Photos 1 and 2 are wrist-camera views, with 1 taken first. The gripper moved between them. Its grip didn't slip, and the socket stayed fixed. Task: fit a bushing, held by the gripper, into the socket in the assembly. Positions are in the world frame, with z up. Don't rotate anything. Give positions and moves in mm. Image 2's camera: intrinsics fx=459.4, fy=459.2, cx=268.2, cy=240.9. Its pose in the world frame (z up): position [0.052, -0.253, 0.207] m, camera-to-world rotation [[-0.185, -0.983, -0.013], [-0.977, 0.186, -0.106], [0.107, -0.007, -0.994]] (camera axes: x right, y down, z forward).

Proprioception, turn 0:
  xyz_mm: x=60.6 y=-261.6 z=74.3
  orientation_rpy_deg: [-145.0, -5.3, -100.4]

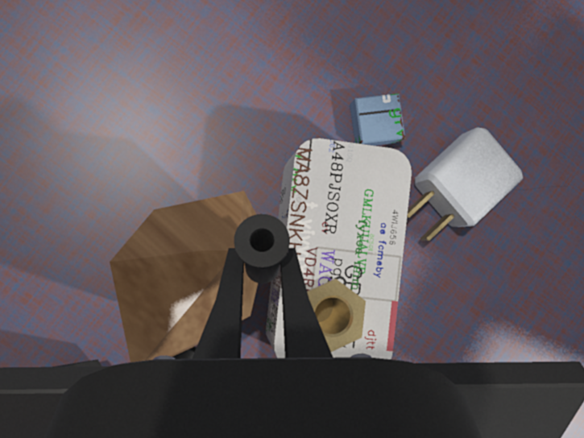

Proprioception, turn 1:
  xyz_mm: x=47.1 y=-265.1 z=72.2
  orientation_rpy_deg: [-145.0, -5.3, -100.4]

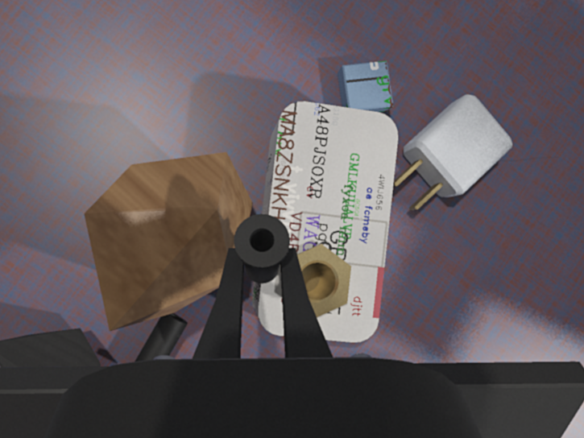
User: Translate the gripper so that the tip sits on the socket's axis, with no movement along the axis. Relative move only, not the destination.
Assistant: x=-9.8 y=-19.6 z=0.0
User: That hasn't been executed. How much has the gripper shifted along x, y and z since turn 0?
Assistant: x=-13.5 y=-3.5 z=-2.1
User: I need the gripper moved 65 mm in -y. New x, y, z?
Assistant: x=47.1 y=-330.1 z=72.2
